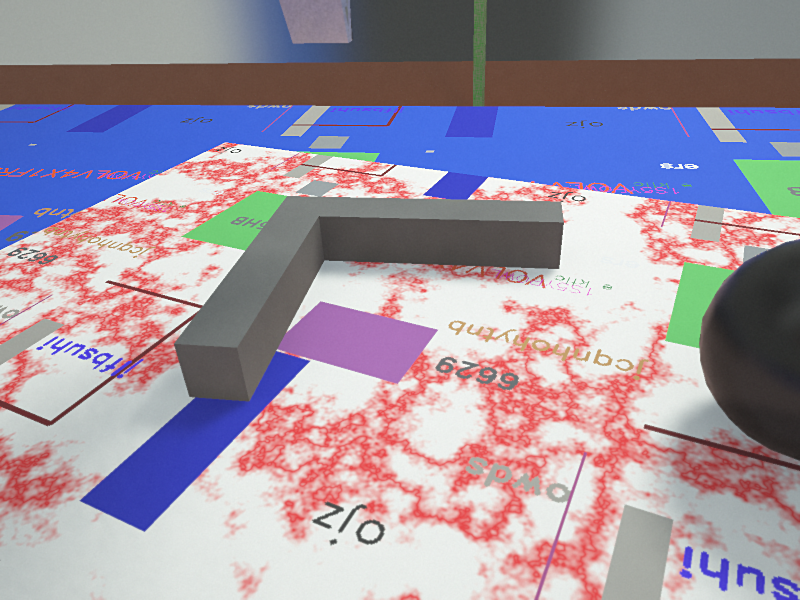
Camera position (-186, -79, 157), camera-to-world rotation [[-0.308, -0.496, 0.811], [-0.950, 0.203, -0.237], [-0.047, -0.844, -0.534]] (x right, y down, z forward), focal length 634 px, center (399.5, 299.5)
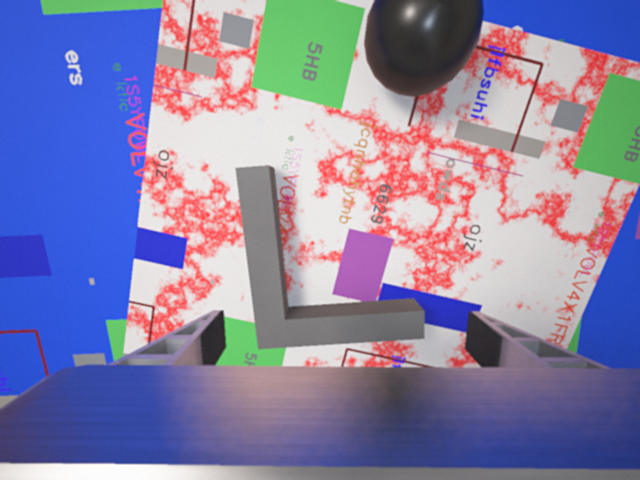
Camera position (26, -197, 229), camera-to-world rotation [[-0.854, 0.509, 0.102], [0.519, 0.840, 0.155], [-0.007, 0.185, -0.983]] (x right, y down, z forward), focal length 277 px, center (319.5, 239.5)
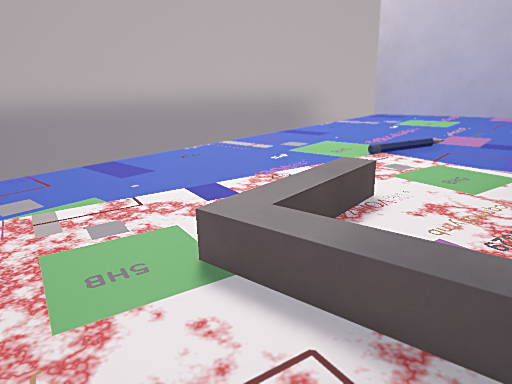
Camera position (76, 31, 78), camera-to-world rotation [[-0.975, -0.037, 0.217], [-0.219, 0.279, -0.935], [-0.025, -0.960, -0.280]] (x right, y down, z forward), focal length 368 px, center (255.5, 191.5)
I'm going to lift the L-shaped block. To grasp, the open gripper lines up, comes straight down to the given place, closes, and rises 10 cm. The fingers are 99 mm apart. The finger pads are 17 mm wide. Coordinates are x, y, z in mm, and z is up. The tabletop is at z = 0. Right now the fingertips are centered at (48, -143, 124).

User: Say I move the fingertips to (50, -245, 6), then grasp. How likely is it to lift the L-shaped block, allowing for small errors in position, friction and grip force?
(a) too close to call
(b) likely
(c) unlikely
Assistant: c

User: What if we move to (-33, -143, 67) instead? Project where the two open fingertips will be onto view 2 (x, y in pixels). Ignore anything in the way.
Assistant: (371, 214) and (542, 215)

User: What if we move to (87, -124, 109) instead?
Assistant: (192, 382) and (395, 383)

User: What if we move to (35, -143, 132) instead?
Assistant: (246, 322) and (507, 324)

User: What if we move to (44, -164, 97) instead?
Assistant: (226, 264) and (427, 265)
